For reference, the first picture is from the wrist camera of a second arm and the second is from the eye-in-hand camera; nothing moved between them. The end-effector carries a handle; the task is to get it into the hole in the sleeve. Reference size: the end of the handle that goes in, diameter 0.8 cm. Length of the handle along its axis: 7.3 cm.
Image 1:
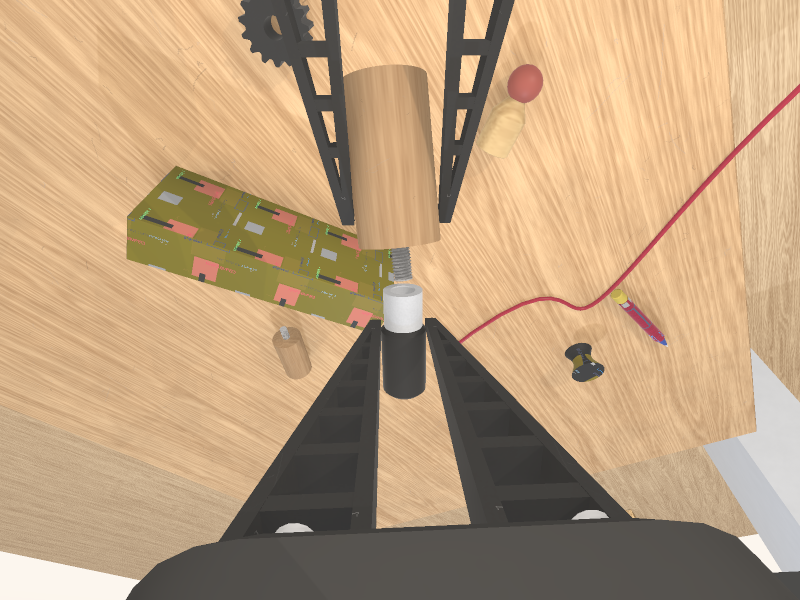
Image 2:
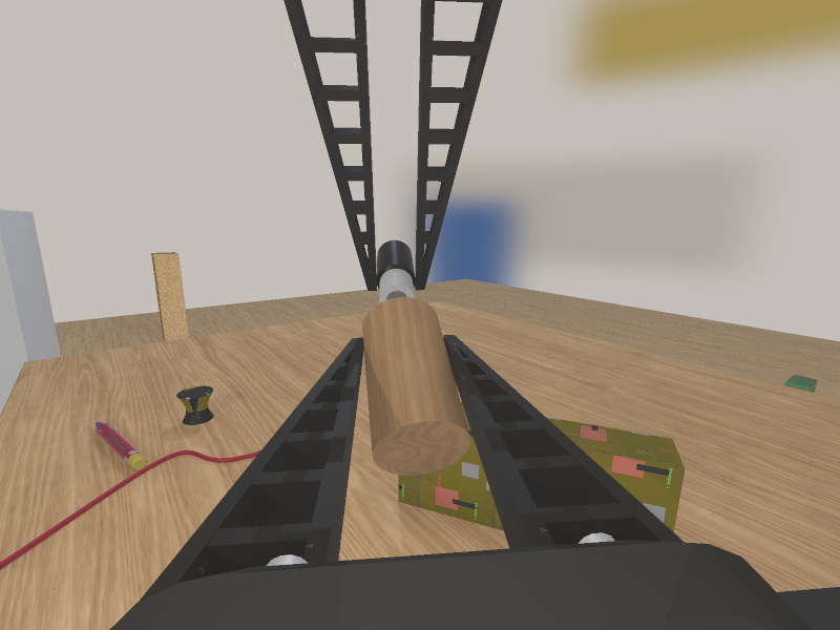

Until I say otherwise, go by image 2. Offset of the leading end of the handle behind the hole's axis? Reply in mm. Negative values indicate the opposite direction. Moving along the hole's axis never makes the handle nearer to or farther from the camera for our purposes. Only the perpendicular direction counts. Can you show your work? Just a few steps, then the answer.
Image 2: tip at x=396, y=304, hole at x=397, y=300
Image 1: tip at x=403, y=279, hole at x=402, y=289
Let g be the gap along the axis, d the offset away from image 2's camera, and s the offset to the right in image 2
s ≈ -0.3 mm
In image 2 it looks 2.1 mm out along the axis: 0.53 g + 0.85 d = 2.1
In image 1 it looks 4.2 mm out along the axis: 0.94 g + 0.34 d - 0.03 s = 4.2
Solving: g = 4.6 mm, d = -0.4 mm
Answer: -0.4

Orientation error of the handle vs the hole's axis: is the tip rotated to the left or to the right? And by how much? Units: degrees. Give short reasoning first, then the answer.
Tip at x=396, y=304
50 mm back along its center line: x=412, y=393
If it were straight, that would be at x=401, y=381
The difference has a component of 10.5 px to the right
At about 2.81 px/mm, that's 10.5 / 2.81 = 3.7 mm
Its tail end leans asin(3.7 / 50) = 4° that way, so its tip points to the left
Answer: left, 4°

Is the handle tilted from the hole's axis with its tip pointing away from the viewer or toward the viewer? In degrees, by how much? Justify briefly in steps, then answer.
If it were straight, the handle would be seen about 33° from end-on
It's seen about 40° from end-on
Its tail end leans 40 - 33 = 7° away from the viewer, so its tip points toward the viewer
Answer: toward, 7°
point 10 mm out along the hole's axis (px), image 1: x=402, y=266
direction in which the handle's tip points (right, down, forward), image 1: [0.10, 0.96, 0.24]
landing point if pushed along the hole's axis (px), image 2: x=396, y=299
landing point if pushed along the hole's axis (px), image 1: x=403, y=290

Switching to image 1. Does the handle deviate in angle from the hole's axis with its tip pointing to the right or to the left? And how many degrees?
right, 5°
